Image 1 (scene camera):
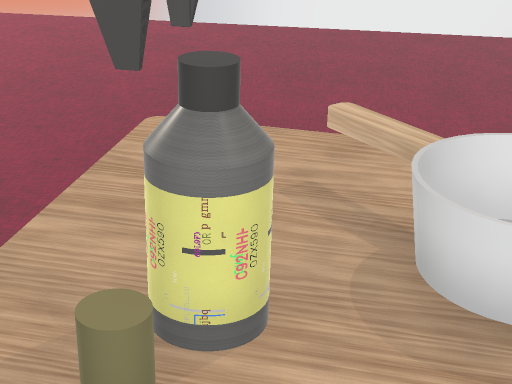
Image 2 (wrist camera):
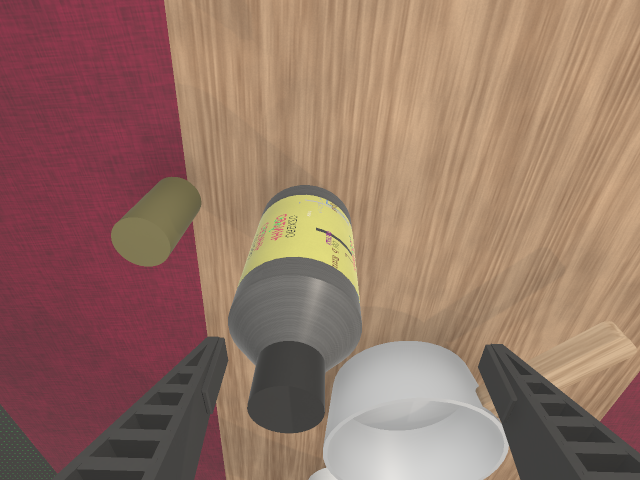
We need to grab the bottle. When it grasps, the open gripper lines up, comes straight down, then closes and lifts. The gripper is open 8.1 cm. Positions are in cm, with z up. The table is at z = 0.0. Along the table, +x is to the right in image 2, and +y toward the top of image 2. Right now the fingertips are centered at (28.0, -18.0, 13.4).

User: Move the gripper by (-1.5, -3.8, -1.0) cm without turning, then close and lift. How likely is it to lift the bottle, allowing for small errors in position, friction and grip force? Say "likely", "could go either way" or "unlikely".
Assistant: could go either way
